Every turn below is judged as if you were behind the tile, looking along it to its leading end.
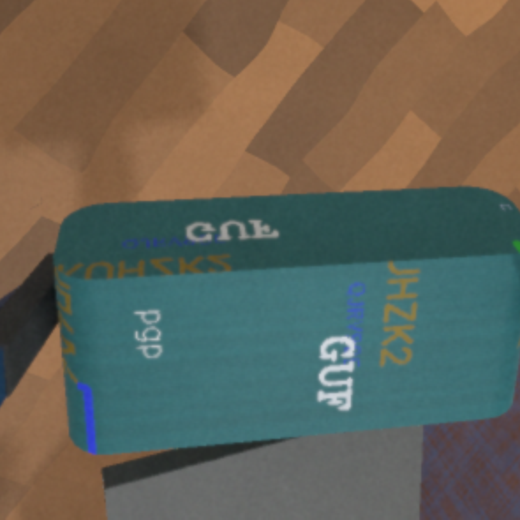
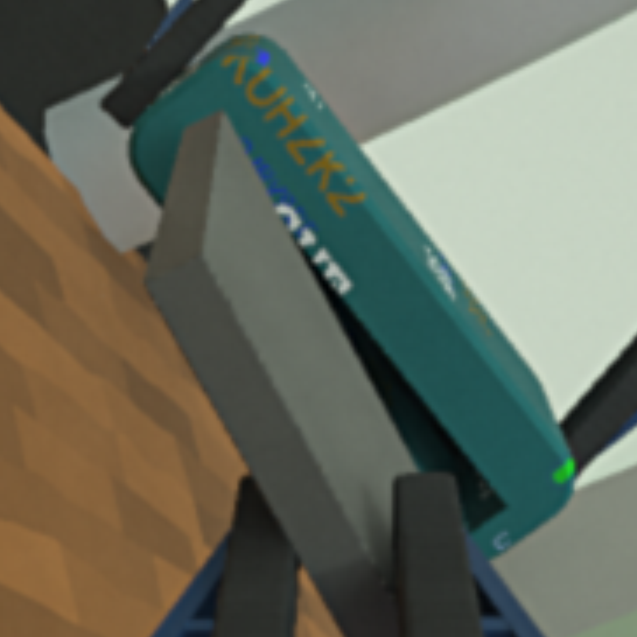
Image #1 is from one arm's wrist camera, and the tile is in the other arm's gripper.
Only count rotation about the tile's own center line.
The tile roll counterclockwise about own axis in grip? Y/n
Yes
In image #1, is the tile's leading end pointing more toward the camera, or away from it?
Toward
